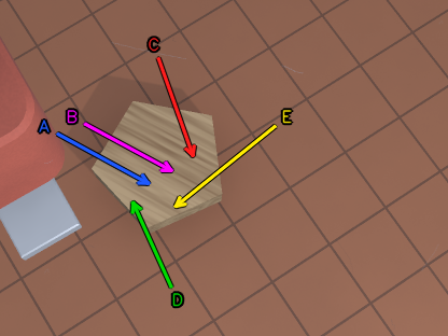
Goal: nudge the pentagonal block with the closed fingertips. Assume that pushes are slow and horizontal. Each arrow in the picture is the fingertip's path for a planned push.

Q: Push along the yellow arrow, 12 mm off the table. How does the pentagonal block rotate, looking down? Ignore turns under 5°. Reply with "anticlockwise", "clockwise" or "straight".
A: clockwise
